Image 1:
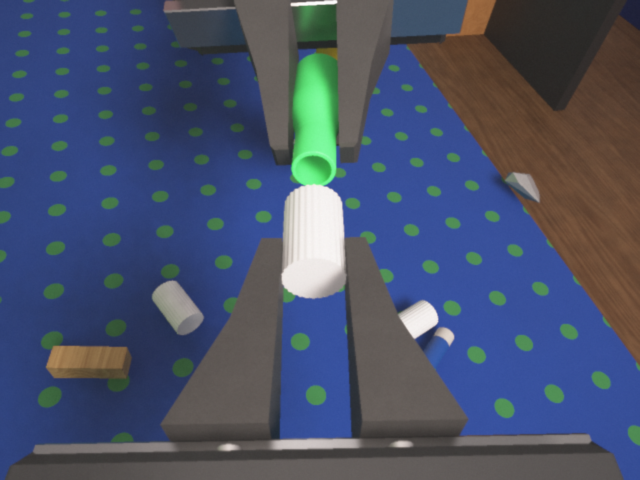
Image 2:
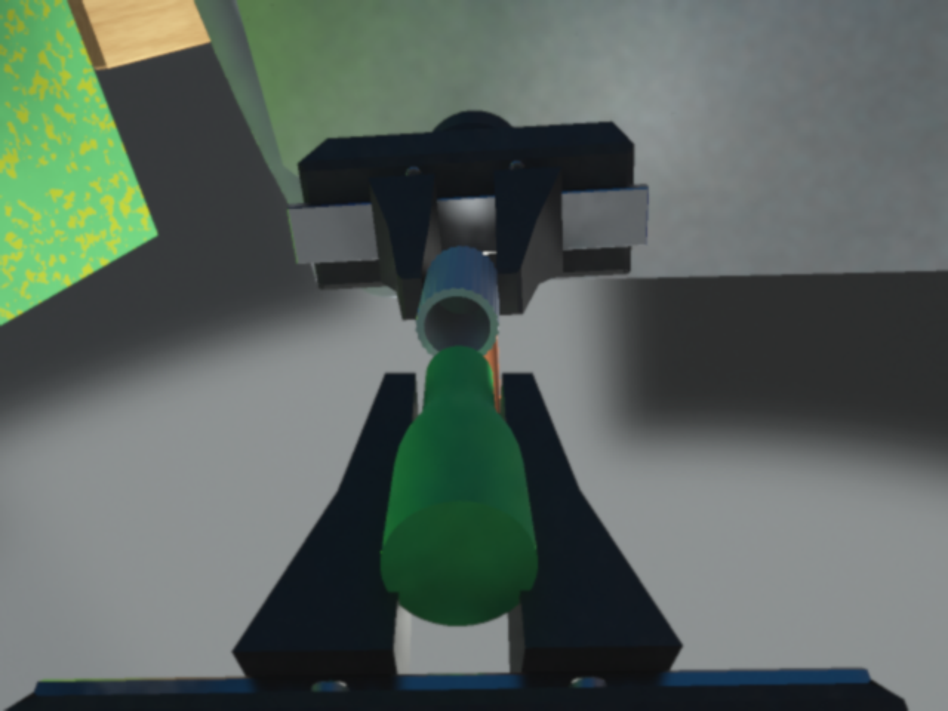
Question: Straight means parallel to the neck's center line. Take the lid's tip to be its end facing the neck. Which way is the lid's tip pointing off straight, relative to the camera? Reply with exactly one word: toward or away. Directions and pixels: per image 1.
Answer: toward
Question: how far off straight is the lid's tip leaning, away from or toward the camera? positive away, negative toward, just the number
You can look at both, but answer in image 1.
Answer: -2°
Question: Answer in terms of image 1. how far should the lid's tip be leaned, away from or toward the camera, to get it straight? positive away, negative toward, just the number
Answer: +2°
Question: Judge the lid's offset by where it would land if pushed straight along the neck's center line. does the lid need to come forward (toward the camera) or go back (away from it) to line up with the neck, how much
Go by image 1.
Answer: forward, 8 mm
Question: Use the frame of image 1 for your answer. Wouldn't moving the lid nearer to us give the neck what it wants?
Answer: Yes
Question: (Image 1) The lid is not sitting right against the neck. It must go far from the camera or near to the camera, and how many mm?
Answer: Near to the camera, by 8 mm.
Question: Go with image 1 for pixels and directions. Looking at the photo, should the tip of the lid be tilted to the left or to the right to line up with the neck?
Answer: To the right.
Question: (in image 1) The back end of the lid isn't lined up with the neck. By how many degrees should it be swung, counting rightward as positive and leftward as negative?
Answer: -3°
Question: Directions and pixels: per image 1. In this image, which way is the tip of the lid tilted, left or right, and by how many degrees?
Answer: Left, 3 degrees
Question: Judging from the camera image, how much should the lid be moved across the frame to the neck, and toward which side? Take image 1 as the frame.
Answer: 1 mm toward the left
